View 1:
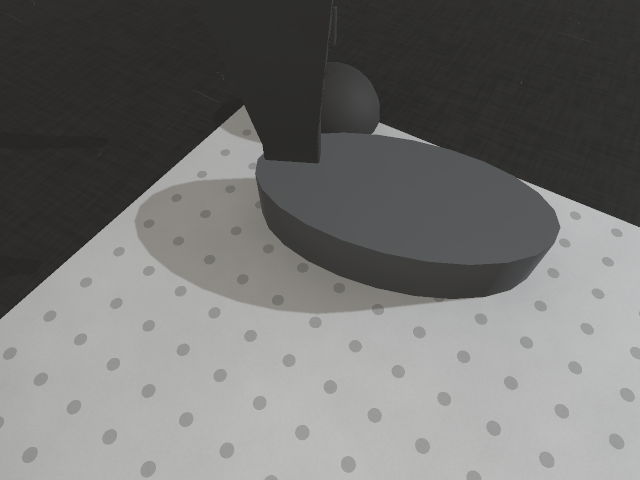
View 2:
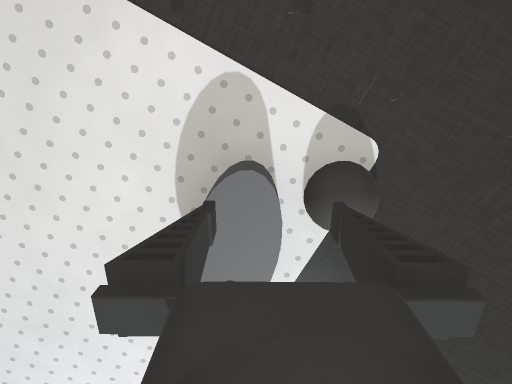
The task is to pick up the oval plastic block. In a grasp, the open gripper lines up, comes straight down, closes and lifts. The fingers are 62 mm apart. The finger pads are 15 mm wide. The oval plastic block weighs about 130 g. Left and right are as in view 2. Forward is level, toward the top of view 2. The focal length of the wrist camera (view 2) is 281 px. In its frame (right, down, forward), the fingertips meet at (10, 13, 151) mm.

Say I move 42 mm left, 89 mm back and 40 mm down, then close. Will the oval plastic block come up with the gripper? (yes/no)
no

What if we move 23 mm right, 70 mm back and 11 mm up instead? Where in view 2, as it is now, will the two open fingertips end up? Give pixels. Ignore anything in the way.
(258, 333) and (364, 333)

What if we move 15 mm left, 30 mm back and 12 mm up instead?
(188, 276) and (304, 277)

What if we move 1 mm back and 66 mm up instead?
(188, 306) and (383, 308)

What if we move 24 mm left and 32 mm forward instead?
(164, 158) and (288, 159)

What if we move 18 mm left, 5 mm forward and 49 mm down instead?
(199, 180) and (288, 181)

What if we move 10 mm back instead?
(216, 233) and (329, 233)

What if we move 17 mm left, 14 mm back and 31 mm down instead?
(198, 216) and (292, 217)

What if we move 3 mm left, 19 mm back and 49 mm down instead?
(222, 212) and (307, 213)
